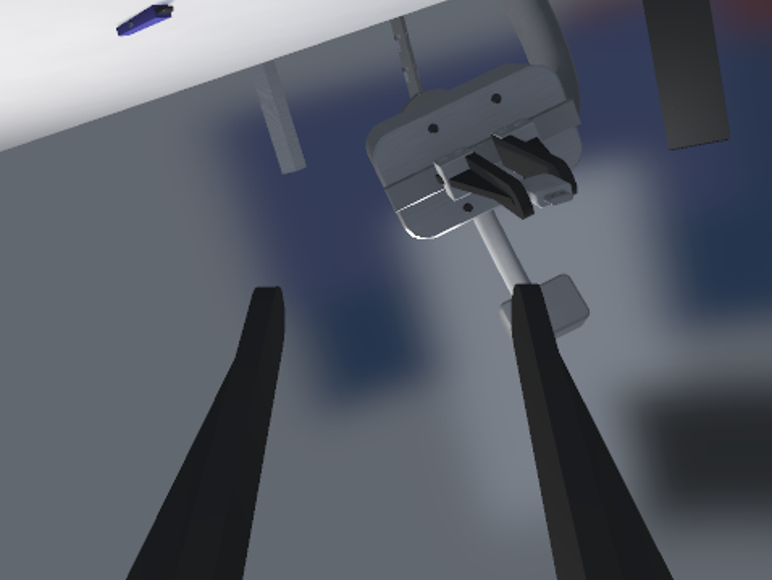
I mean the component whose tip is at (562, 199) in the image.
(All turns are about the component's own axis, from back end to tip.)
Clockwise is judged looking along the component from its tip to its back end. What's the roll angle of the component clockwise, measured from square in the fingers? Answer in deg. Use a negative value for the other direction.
10
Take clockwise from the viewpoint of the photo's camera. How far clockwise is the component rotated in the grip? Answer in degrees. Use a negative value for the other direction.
10
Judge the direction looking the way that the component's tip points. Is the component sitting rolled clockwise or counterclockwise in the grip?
counterclockwise
